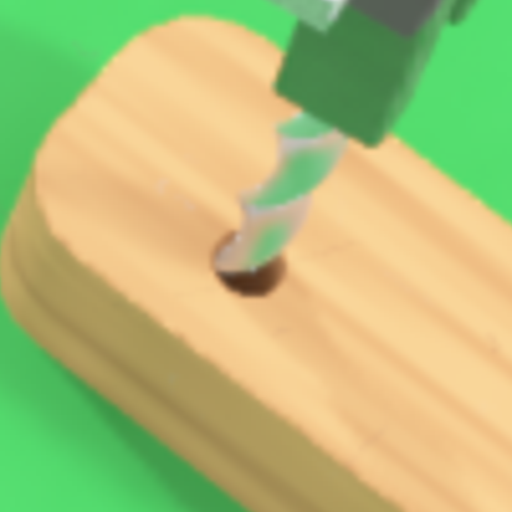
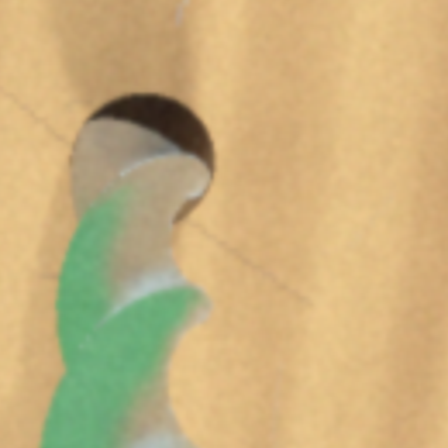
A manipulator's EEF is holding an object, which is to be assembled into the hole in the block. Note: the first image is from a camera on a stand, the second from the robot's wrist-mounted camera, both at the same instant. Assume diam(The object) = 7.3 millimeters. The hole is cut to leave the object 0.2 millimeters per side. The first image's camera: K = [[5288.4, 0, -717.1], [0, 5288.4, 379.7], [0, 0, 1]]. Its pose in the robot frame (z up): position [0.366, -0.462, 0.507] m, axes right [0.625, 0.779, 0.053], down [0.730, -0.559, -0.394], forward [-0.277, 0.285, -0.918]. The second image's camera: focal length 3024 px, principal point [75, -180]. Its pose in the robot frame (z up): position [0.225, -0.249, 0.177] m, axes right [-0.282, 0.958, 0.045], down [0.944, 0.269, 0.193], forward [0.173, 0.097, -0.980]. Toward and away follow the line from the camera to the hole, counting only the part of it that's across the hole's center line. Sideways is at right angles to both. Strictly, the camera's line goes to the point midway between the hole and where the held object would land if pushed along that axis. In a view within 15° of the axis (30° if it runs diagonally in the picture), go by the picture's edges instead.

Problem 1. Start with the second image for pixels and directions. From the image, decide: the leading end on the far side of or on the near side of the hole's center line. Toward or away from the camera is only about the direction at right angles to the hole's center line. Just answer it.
near side
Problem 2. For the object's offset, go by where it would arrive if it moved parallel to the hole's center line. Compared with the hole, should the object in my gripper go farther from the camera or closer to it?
It should go farther from the camera.
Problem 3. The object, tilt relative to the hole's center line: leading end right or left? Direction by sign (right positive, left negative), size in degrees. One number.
4.7
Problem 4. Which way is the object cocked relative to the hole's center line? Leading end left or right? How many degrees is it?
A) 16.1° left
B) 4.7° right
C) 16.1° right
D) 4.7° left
B
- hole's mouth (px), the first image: [249, 263]
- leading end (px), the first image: [245, 253]
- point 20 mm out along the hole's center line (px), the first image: [293, 179]
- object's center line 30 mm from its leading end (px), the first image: [305, 144]
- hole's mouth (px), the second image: [143, 162]
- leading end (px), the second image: [141, 159]
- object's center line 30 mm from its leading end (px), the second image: [131, 381]
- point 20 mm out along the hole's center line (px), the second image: [171, 291]
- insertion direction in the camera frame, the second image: [-0.04, -0.19, 0.98]
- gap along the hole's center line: 1.9 mm
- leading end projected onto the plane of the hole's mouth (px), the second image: [138, 148]
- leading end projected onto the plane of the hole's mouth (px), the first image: [241, 261]
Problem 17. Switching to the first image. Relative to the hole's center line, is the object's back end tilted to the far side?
no
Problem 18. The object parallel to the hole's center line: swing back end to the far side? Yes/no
yes
